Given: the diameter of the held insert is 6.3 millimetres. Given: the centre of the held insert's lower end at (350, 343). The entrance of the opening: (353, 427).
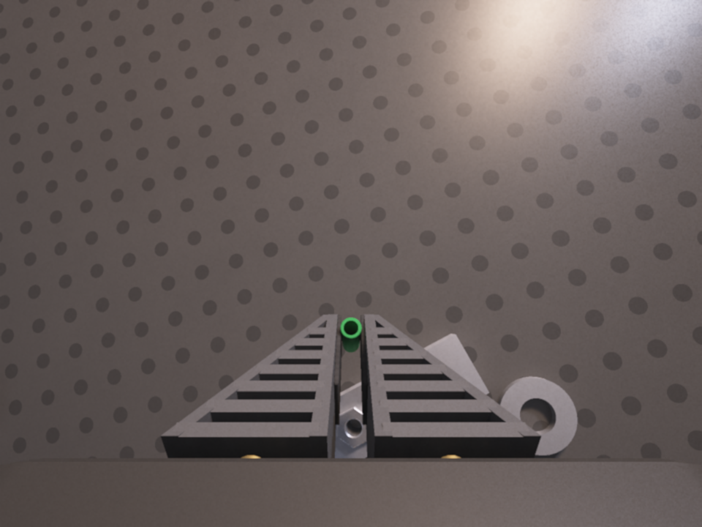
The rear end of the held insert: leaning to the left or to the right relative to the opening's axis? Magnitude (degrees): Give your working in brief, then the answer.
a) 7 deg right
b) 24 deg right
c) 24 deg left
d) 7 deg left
Leading end at (350, 343)
20 mm back along its center line: (350, 333)
If it were straight, that would be at (342, 346)
The difference has a component of 8.0 px to the right
At about 3.09 px/mm, that's 8.0 / 3.09 = 2.6 mm
Its rear end leans asin(2.6 / 20) = 7° that way, so its leading end points to the left
So: a
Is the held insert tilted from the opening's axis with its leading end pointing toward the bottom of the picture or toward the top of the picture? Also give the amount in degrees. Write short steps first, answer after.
Leading end at (350, 343)
20 mm back along its center line: (350, 333)
If it were straight, that would be at (342, 346)
The difference has a component of 13.2 px toward the top of the picture
At about 3.19 px/mm, that's 13.2 / 3.19 = 4.1 mm
Its rear end leans asin(4.1 / 20) = 12° that way, so its leading end points toward the bottom of the picture
So: Down, 12 deg
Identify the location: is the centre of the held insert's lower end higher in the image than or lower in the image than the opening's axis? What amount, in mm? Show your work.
Leading end at (350, 343), opening at (353, 427)
Gap along the axis ≈ 13.6 mm
Pushed straight in, it lands at (355, 342)
Its miss has a component of 85.8 px toward the top of the picture
Scale that way ≈ 2.6 px/mm
Offset = 85.8 / 2.6 = 33.0 mm
So: Higher, 33.0 mm
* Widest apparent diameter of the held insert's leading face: 17 px
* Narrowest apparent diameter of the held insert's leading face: 17 px
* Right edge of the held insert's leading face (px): (359, 344)
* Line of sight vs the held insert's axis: 9 deg
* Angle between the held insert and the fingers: 48 deg
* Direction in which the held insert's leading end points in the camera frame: [0.00, 0.36, 0.93]
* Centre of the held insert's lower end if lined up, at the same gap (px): (348, 438)
